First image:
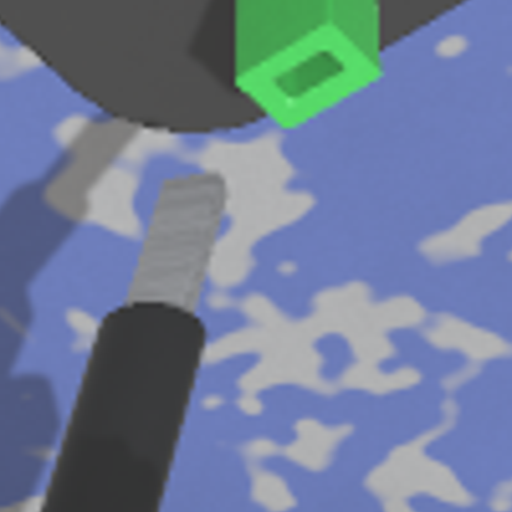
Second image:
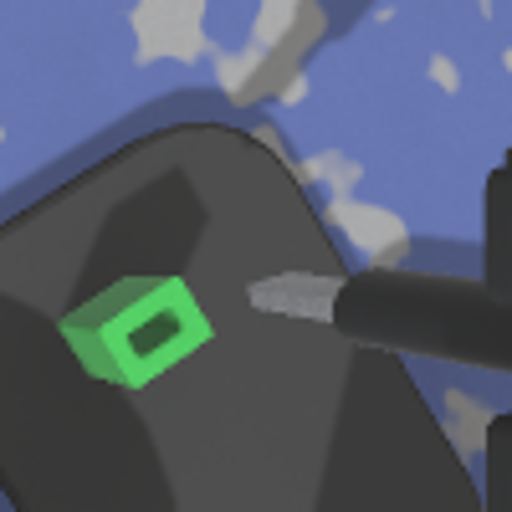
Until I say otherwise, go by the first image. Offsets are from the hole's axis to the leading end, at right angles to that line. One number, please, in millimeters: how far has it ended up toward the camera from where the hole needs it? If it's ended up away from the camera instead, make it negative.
-4.7 mm
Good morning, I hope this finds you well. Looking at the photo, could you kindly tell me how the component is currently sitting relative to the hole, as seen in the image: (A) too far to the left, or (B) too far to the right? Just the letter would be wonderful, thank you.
A
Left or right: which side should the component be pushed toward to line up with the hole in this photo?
right
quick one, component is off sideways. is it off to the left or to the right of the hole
to the left
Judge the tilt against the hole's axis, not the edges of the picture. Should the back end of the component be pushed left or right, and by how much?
Right, 10°
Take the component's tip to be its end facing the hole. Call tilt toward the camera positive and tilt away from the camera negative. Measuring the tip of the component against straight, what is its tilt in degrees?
-3°
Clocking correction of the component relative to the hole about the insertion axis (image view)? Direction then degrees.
CCW 19 deg
